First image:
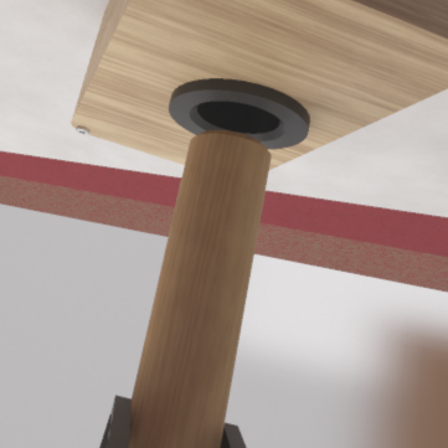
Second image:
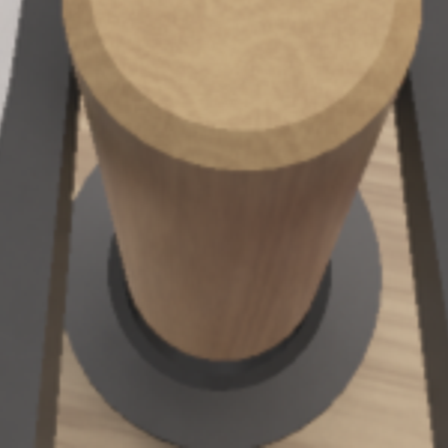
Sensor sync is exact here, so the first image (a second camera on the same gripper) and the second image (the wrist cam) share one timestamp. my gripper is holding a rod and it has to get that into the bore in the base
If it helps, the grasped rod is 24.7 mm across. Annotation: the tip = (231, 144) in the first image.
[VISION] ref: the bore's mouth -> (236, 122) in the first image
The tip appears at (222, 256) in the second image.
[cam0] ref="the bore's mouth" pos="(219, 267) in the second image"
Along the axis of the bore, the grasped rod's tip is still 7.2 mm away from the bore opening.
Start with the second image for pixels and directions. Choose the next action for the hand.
It's lined up and straight, so push it straight in.
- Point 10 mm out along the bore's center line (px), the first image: (230, 153)
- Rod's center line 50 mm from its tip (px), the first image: (197, 312)
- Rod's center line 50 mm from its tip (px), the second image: (229, 154)
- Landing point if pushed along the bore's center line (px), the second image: (221, 267)
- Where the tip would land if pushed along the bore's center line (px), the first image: (235, 122)
